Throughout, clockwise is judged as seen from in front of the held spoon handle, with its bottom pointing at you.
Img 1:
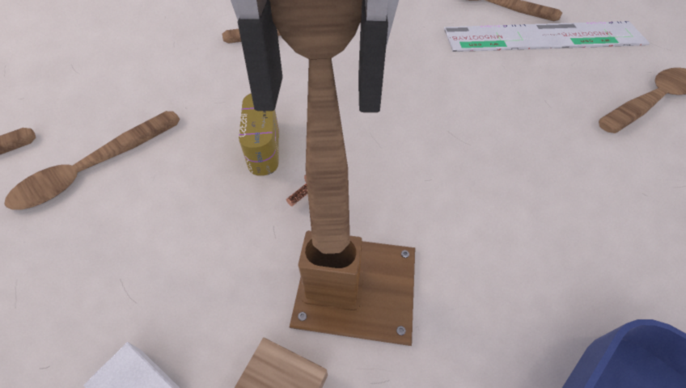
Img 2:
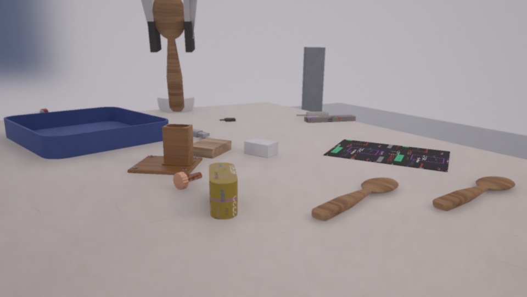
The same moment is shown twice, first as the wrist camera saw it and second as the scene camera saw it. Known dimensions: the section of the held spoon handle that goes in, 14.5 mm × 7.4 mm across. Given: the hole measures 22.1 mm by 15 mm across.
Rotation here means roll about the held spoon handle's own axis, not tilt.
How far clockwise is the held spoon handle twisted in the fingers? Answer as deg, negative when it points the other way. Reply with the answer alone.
3
